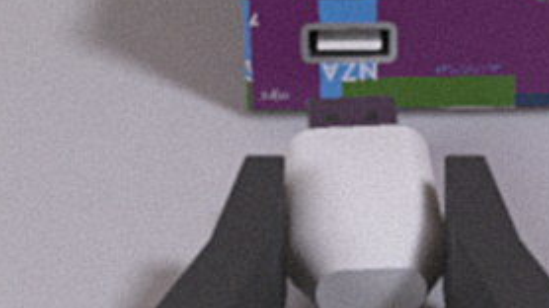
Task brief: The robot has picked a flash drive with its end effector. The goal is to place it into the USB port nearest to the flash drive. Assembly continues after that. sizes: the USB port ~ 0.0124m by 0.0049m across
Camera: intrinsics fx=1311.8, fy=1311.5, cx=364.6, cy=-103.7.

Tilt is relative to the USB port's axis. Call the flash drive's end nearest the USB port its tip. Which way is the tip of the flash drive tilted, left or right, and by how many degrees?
Left, 2 degrees
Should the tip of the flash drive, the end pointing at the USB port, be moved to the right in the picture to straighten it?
Yes
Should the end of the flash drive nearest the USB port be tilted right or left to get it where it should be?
right
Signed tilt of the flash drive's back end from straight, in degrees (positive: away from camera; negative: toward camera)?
-2°
